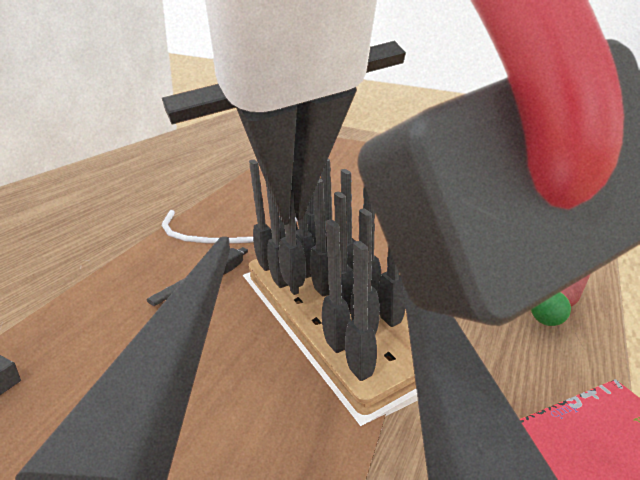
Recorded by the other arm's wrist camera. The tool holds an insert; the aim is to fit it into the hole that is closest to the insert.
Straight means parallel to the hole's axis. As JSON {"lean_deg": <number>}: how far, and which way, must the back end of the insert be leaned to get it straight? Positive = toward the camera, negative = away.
{"lean_deg": -7}

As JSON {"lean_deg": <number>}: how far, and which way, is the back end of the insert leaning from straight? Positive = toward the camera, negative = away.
{"lean_deg": 7}

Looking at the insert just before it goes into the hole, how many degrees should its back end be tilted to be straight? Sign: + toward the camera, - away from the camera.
-7°

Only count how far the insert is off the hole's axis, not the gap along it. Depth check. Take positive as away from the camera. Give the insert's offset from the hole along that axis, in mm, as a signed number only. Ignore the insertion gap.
-2

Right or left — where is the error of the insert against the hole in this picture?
Left

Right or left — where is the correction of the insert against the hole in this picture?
Right
